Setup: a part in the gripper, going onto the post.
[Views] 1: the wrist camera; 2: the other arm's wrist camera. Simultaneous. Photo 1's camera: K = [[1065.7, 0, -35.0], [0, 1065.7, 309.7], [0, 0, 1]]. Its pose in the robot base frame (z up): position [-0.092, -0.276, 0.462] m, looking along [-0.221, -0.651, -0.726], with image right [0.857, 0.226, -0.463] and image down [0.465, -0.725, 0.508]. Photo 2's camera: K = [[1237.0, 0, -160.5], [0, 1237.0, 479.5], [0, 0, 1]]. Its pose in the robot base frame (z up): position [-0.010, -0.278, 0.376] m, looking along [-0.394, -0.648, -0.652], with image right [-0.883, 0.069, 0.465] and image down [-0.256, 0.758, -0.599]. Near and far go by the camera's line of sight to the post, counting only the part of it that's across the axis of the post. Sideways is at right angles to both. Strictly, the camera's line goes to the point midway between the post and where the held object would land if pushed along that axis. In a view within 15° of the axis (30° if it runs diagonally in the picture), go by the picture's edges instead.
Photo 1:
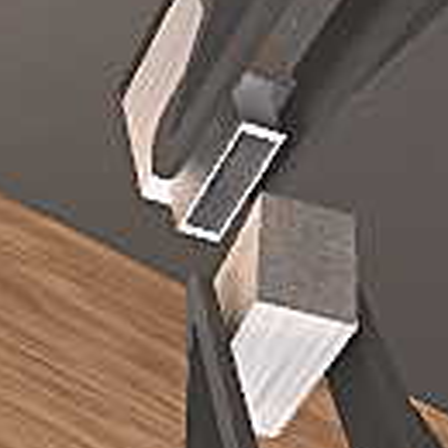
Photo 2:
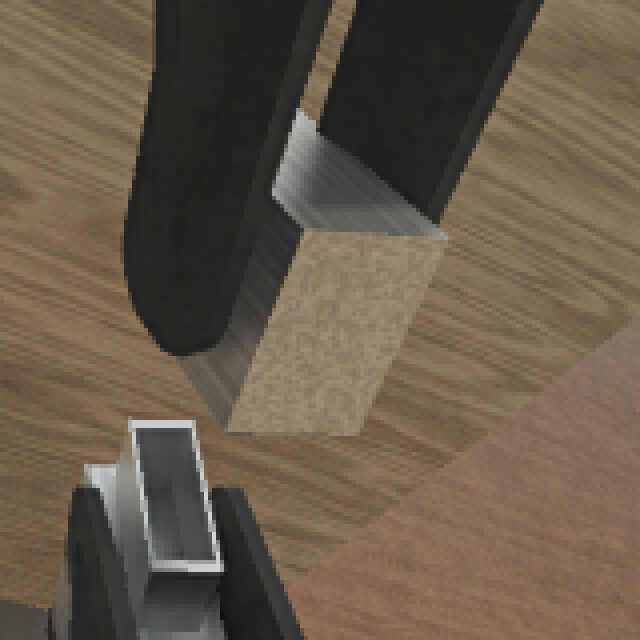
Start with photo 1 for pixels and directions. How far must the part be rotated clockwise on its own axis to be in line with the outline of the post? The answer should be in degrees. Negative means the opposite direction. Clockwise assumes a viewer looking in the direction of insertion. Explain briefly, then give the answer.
Across its leading end, its midline runs from (227, 255) to (314, 276)
Matched to the post, that would run from (230, 250) to (310, 281)
So it's rolled about 10° counterclockwise
Final answer: +10

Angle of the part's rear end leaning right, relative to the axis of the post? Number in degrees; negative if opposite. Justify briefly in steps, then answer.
Leading end at (270, 265)
20 mm back along its center line: (266, 371)
If it were straight, that would be at (301, 358)
The difference has a component of 37.7 px left
At about 7.48 px/mm, that's 37.7 / 7.48 = 5.0 mm
Its rear end leans asin(5.0 / 20) = 14° that way, so its leading end points right
Final answer: -14

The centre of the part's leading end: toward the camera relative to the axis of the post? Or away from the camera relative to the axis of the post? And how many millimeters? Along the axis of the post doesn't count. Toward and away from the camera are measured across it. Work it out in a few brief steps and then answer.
Photo 1: leading end at (270, 265), post at (229, 184)
Photo 2: leading end at (228, 353), post at (173, 491)
Let g be the gap along the axis, d the offset away from photo 1's camera, and s the offset to the right in photo 1
s ≈ 2.1 mm
In photo 1 it looks 13.6 mm out along the axis: 0.61 g + 0.8 d - 0.01 s = 13.6
In photo 2 it looks 1.2 mm across the axis (right is positive): -0.89 d - 0.45 s = 1.2
Solving: g = 25.5 mm, d = -2.4 mm
Final answer: 2.4 mm toward

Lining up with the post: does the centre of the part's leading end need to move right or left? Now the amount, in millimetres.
2.1 mm left

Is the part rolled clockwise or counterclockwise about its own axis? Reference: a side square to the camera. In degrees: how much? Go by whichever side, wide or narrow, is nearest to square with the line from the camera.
19° clockwise

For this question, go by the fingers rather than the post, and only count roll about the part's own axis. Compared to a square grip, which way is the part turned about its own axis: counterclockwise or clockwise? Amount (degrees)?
10° clockwise

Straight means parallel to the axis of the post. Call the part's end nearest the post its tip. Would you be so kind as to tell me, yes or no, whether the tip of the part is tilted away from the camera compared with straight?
No

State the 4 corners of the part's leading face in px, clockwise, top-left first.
(261, 189), (354, 213), (278, 332), (197, 311)

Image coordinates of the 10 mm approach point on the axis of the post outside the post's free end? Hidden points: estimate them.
(240, 219)

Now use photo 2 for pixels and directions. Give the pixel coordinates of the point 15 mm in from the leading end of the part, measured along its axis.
(280, 217)

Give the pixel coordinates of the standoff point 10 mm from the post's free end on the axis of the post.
(191, 434)

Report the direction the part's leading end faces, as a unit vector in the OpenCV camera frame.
[-0.14, 0.79, 0.60]

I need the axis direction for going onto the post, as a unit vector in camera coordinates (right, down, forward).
[0.01, 0.65, 0.76]

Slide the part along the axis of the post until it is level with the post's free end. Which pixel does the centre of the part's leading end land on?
(177, 512)

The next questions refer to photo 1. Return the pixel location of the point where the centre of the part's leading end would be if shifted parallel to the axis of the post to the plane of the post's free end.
(238, 169)

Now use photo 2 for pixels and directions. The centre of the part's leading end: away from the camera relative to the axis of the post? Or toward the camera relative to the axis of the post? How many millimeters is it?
3.0 mm toward

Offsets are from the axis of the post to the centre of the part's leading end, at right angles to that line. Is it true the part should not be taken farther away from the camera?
No

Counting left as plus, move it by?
1.2 mm

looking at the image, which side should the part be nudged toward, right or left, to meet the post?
left
